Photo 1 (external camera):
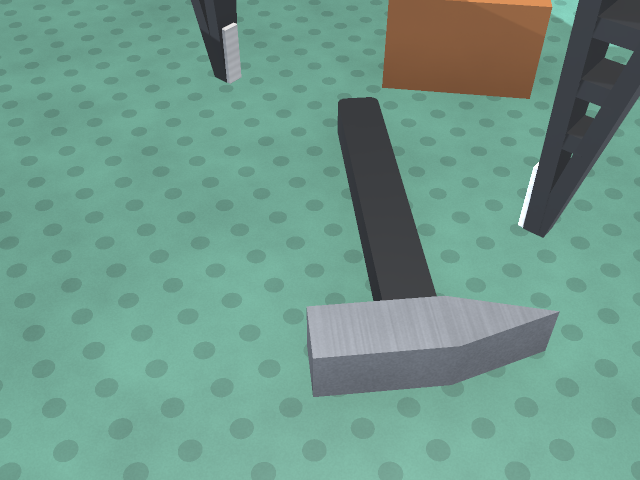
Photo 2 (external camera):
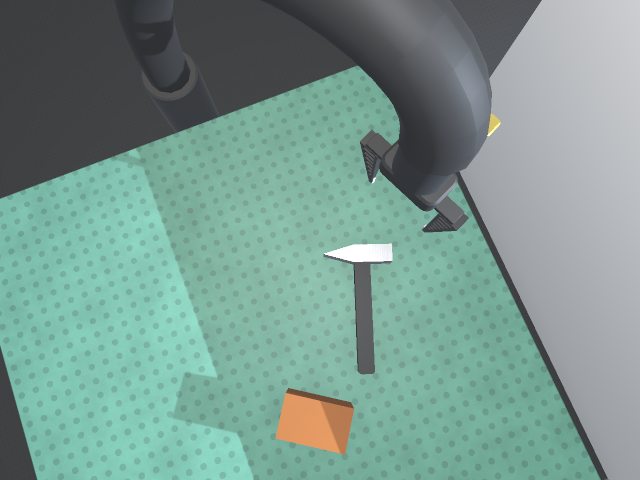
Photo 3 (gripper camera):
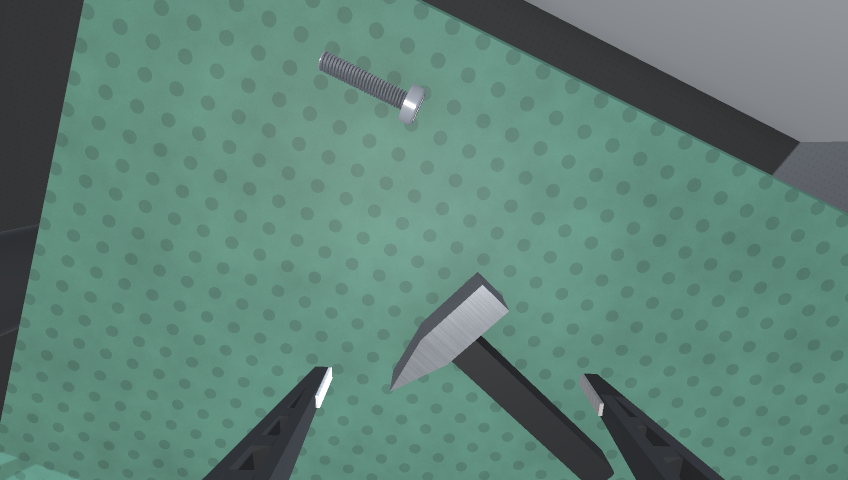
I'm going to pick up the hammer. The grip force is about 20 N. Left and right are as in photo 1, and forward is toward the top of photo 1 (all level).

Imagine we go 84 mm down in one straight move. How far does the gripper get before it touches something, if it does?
All the way
